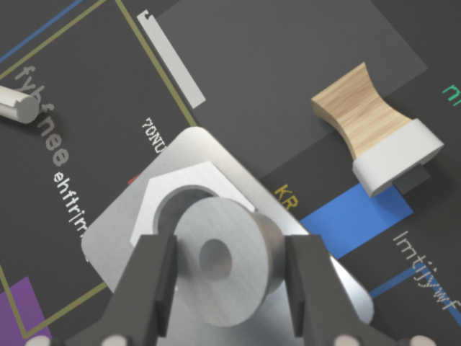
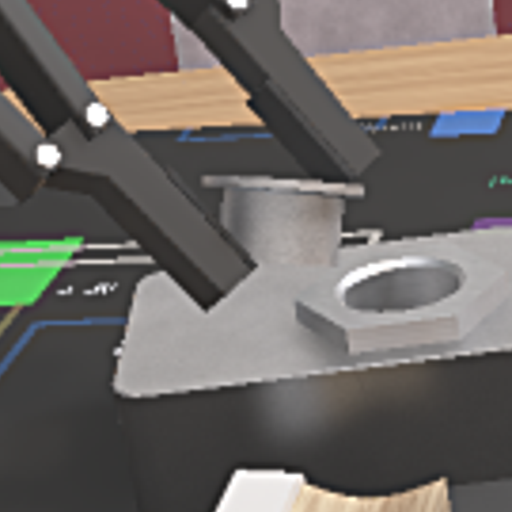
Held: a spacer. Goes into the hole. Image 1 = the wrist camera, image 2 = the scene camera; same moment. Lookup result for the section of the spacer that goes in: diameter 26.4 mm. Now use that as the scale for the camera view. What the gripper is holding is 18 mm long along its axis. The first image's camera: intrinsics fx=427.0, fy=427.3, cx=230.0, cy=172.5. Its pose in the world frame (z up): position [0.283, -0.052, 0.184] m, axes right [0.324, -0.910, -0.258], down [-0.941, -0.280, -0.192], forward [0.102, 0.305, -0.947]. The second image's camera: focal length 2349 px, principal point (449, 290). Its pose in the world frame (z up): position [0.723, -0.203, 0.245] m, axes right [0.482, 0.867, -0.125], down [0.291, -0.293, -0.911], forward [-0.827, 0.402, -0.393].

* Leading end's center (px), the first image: (252, 254)
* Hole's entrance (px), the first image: (190, 225)
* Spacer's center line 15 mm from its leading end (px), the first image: (221, 259)
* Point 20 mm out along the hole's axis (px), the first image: (168, 220)
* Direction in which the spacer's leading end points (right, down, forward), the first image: [0.62, 0.04, 0.78]
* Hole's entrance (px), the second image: (400, 284)
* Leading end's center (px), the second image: (279, 262)
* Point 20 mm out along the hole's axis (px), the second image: (388, 202)
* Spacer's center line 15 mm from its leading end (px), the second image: (283, 194)
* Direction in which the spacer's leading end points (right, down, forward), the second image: [-0.07, 1.00, 0.02]
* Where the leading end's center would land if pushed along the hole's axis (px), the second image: (288, 319)
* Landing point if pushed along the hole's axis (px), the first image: (260, 254)
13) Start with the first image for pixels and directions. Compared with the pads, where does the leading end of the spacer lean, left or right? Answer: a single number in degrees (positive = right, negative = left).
39
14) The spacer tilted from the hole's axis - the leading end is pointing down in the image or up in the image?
Up
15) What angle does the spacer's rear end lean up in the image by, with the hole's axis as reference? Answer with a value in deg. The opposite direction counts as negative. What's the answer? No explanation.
-10
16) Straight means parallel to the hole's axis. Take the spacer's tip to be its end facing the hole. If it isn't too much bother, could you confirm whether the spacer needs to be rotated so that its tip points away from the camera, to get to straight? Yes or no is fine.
Yes
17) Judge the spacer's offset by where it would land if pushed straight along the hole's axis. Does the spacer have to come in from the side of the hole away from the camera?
No
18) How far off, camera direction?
27.2 mm too close to the camera.
